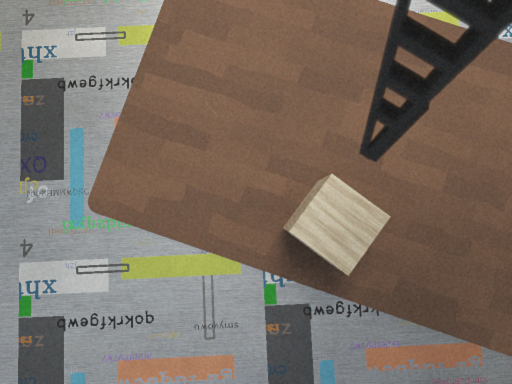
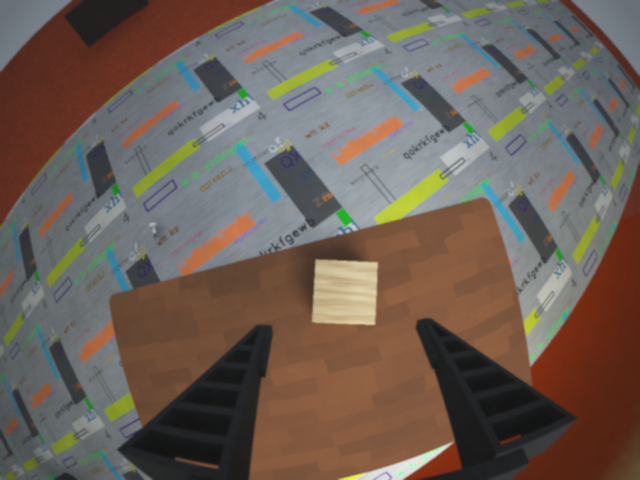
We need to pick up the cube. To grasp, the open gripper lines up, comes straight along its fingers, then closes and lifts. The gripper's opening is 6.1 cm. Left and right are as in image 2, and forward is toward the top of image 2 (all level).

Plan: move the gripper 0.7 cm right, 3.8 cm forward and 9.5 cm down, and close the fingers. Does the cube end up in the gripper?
Yes

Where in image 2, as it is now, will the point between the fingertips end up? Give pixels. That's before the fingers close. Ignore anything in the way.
(343, 263)
